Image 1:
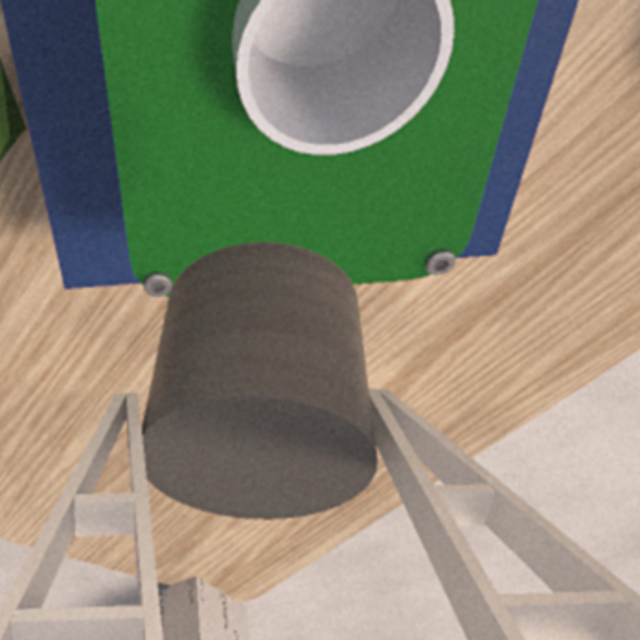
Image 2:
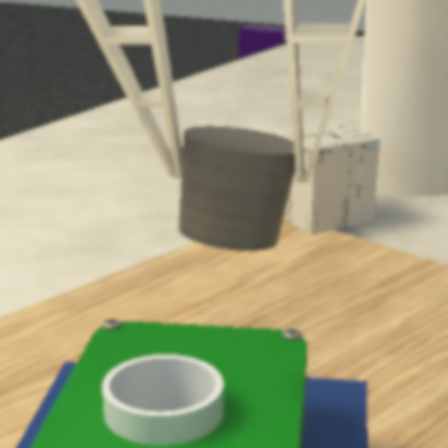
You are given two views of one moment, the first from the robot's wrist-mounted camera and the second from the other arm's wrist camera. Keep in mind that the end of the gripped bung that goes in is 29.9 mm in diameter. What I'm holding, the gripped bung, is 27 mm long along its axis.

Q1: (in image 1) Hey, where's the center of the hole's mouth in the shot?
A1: (343, 59)
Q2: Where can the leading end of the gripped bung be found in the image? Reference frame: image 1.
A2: (261, 311)
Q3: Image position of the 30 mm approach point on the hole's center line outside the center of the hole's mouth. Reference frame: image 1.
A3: (377, 170)
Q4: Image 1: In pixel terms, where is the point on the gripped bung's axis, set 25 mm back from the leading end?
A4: (254, 454)
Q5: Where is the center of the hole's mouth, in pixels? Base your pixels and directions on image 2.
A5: (162, 383)
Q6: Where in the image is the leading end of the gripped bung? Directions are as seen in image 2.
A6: (228, 234)
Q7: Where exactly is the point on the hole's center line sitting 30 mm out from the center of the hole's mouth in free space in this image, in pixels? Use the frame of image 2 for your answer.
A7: (159, 288)
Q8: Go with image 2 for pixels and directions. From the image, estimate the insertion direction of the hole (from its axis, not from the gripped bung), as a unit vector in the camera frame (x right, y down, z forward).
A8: [0.02, 0.89, 0.46]
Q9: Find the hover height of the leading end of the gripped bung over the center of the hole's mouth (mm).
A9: 40.4 mm
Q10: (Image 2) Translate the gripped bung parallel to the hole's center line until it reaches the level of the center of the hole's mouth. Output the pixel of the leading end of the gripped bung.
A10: (227, 361)
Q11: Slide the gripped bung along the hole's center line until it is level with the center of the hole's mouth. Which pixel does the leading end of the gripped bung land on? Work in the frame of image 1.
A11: (239, 153)
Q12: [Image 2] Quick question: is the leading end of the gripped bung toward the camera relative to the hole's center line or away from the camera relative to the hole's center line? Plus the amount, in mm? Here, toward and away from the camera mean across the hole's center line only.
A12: away, 12.7 mm
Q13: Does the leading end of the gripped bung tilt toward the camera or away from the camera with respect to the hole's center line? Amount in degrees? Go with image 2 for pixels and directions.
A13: toward, 4 degrees
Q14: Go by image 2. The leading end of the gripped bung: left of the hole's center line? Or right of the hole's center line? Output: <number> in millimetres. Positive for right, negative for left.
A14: 19.1
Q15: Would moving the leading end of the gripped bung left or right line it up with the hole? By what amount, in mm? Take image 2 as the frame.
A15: left, 19.1 mm
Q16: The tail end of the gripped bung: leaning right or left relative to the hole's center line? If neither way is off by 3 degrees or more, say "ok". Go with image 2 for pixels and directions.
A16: right
